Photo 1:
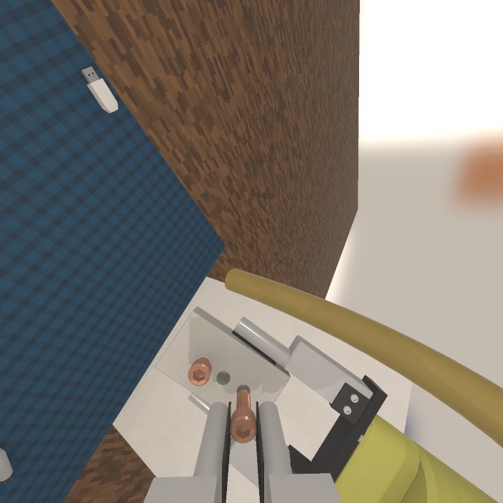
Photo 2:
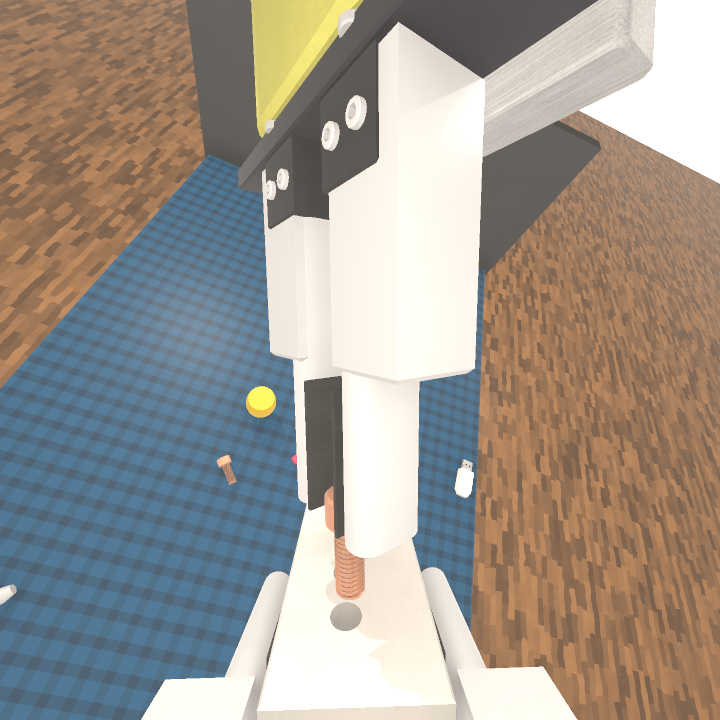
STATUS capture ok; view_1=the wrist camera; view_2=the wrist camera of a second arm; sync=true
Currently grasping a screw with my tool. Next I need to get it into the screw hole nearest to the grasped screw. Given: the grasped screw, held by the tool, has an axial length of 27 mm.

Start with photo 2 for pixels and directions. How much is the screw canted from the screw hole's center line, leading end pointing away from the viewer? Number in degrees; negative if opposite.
0
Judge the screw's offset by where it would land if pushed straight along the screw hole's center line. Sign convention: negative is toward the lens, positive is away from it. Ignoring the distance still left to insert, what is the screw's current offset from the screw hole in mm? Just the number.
0.7
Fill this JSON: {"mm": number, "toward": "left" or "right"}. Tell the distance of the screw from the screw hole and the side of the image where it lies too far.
{"mm": 1.3, "toward": "right"}
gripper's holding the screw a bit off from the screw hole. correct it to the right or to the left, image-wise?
to the left
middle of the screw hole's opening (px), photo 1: x=243, y=391
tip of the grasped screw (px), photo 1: x=243, y=396
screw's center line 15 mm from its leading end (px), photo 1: x=243, y=413
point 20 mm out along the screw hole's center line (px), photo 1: x=243, y=413
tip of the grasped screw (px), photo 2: x=350, y=588
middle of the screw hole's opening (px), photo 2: x=346, y=616
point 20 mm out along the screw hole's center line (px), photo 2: x=344, y=547
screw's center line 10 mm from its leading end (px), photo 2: x=349, y=553
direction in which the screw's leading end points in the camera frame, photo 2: [0.01, 0.99, 0.13]
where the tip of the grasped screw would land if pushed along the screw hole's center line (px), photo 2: x=350, y=613
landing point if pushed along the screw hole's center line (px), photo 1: x=243, y=389
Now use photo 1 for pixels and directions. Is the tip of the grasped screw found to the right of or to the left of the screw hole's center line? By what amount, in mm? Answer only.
0.1 mm right
